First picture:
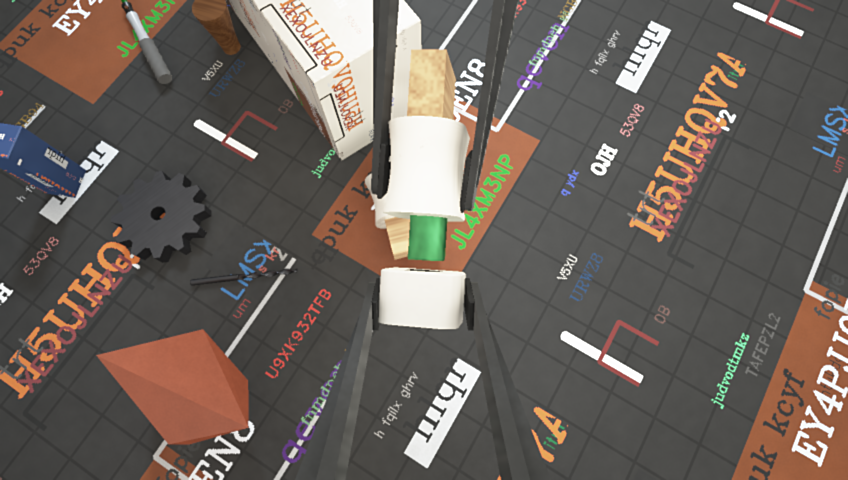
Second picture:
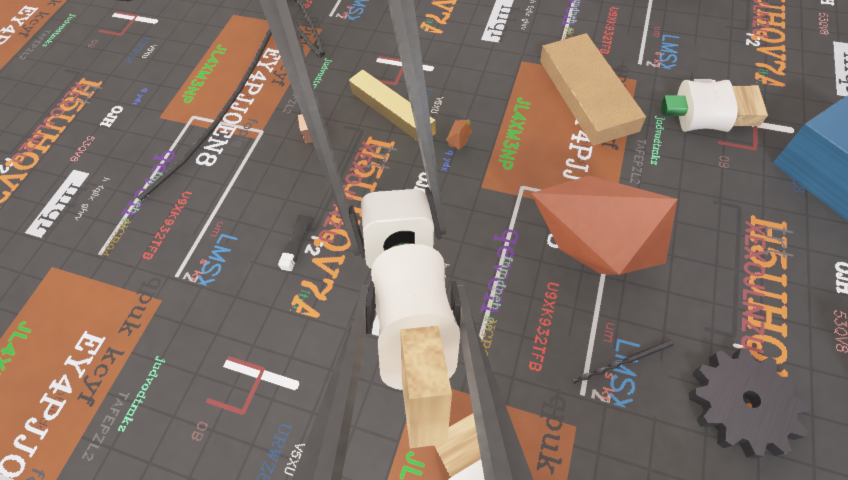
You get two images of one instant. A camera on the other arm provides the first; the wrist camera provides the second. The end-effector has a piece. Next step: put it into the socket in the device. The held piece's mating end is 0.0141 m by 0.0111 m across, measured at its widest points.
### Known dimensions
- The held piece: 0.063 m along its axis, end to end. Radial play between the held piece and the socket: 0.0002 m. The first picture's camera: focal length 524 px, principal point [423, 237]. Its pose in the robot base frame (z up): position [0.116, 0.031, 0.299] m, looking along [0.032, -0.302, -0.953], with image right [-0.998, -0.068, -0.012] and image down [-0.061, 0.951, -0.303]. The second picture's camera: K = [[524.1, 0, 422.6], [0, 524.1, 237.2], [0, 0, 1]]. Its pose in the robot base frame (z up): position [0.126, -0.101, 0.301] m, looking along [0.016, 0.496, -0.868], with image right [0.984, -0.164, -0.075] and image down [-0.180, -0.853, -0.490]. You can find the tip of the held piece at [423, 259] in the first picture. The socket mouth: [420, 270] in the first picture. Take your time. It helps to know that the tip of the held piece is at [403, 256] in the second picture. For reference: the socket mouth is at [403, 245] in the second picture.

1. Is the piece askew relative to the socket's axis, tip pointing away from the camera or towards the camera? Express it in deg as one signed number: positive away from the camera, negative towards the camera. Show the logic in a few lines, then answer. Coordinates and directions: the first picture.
Tip at [423, 259]
50 mm back along its center line: [432, 105]
If it were straight, that would be at [432, 105]
The difference has a component of 0.0 px away from the camera
At about 0.84 px/mm, that's 0.0 / 0.84 = 0.0 mm
Its tail end leans asin(0.0 / 50) = 0° that way
=> 0
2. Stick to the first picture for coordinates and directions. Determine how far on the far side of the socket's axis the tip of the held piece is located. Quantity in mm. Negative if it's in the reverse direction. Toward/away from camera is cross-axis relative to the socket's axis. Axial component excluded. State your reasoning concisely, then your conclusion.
The first picture: tip at [423, 259], socket at [420, 270]
The second picture: tip at [403, 256], socket at [403, 245]
Let g be the gap along the axis, d the offset away from the first picture's camera, and s the offset to the right in the first picture
s ≈ 0.6 mm
In the first picture it looks 3.5 mm out along the axis: 1.0 g + 0.04 d = 3.5
In the second picture it looks 4.0 mm out along the axis: 0.7 g + 0.71 d + 0.05 s = 4.0
Solving: g = 3.4 mm, d = 2.2 mm
=> 2.2
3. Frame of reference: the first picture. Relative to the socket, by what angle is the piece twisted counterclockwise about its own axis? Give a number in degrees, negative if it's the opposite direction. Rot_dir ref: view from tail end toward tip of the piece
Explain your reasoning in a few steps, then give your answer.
Across its tip, its midline runs from [407, 258] to [439, 260]
Matched to the socket, that would run from [407, 258] to [439, 260]
So it's rolled about 0°
=> 0
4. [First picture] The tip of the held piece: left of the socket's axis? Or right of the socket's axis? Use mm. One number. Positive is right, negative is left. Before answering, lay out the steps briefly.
Tip at [423, 259], socket at [420, 270]
Gap along the axis ≈ 3.4 mm
Pushed straight in, it lands at [422, 270]
Its miss has a component of 2.0 px right
Scale that way ≈ 3.13 px/mm
Offset = 2.0 / 3.13 = 0.6 mm
=> 0.6
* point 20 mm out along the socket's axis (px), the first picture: [424, 207]
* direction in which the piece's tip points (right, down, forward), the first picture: [-0.06, 1.00, -0.02]
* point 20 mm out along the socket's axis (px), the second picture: [410, 287]
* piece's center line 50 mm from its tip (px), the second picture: [422, 379]
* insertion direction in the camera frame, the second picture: [-0.14, -0.68, 0.72]
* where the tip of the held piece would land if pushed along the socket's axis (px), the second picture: [402, 250]
